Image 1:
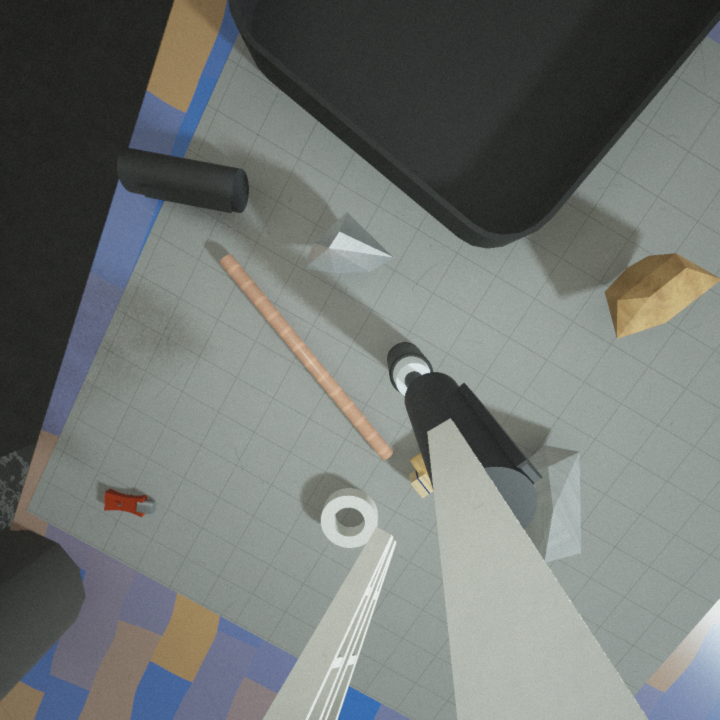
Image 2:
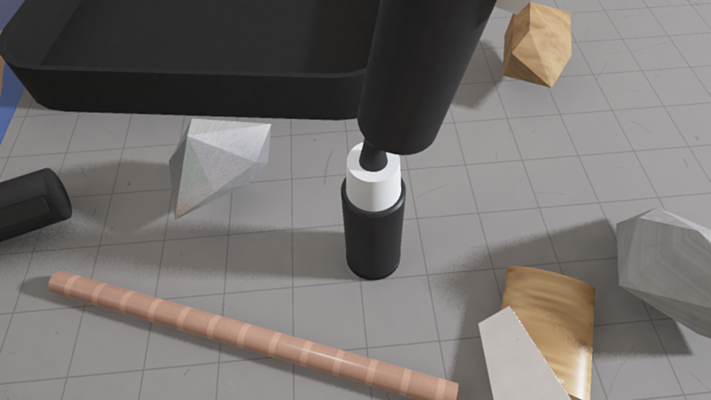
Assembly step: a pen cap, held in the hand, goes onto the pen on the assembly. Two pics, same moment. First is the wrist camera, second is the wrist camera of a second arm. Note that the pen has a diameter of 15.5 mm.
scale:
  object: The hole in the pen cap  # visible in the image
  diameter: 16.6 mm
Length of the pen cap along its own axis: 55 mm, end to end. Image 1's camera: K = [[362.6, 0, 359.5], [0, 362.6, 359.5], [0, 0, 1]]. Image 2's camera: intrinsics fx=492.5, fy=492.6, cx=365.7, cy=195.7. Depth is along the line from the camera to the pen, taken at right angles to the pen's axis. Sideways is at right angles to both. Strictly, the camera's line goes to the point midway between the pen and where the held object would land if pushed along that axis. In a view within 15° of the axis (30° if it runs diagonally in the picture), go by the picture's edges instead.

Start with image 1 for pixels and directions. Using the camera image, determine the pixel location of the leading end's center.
[432, 398]
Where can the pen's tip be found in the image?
[416, 385]
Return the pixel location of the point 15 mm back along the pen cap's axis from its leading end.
[442, 417]
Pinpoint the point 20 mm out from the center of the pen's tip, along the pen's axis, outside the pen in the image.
[423, 400]
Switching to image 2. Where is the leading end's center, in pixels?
[397, 122]
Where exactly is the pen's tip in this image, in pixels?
[373, 139]
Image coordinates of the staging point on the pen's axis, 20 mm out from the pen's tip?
[373, 77]
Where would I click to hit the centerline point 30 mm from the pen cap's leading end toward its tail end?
[429, 22]
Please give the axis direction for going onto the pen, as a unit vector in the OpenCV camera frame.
[0.01, 0.57, 0.82]
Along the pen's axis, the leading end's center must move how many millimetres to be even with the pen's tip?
5.7 mm
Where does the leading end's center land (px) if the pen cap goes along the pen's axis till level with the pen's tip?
[396, 137]
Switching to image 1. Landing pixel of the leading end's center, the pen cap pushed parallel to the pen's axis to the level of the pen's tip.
[430, 394]
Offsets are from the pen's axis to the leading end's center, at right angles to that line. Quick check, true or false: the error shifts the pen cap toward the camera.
False
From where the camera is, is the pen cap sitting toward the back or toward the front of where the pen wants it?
back
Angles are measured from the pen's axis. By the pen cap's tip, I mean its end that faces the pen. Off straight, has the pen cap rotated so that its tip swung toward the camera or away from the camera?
Toward the camera
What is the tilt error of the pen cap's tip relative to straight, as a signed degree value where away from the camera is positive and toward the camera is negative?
-10°
